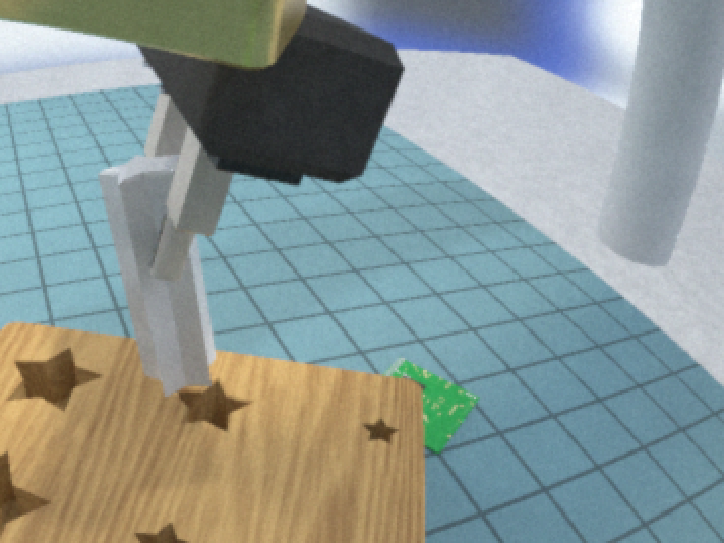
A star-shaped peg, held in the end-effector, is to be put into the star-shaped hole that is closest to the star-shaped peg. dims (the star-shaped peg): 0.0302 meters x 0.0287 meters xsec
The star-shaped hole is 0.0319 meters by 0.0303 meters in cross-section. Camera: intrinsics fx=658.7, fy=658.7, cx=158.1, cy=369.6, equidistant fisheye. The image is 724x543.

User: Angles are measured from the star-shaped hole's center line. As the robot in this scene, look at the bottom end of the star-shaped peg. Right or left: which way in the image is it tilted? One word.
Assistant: right

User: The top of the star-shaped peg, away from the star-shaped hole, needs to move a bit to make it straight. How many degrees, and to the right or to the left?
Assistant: 8° to the right

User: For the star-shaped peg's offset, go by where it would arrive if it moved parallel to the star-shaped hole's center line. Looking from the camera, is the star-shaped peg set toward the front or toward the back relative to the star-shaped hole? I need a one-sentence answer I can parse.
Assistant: It is set toward the back.

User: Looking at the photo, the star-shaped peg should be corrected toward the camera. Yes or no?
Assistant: Yes

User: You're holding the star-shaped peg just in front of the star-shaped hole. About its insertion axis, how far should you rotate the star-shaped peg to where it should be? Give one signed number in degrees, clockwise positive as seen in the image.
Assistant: +25°

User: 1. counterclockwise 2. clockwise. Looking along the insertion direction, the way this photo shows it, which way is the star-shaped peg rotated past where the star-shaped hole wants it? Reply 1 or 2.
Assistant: 1

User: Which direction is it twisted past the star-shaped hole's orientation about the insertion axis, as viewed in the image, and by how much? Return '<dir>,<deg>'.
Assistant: counterclockwise,25

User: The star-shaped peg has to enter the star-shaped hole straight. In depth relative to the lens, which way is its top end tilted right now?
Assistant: Away from the lens

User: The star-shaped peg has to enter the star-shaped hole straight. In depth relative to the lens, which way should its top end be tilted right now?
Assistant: Toward the lens

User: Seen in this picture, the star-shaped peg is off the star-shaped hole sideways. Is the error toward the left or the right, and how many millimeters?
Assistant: Toward the left, 11.2 mm

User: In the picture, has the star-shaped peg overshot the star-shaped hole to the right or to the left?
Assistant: It has overshot to the left.
